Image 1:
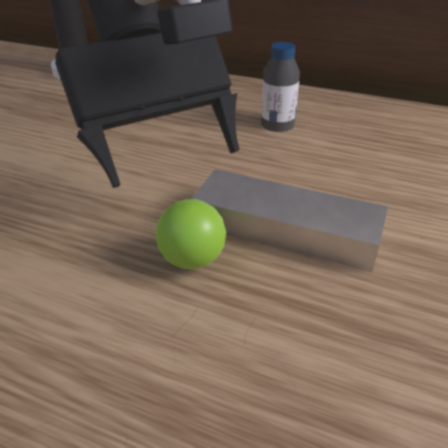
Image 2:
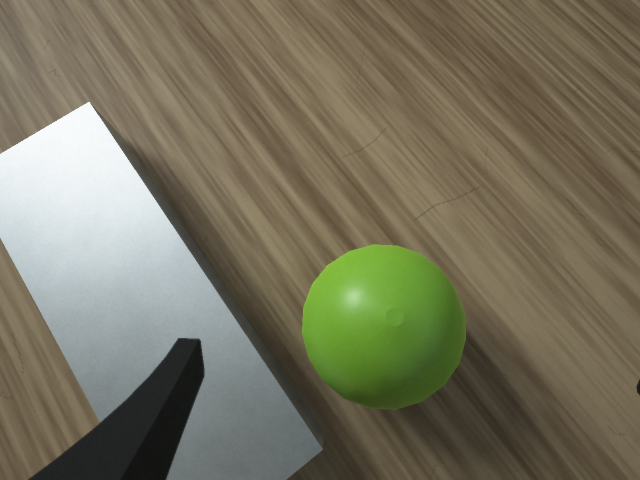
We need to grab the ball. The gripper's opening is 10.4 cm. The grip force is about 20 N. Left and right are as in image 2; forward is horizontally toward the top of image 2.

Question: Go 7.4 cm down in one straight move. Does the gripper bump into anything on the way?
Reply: Yes.
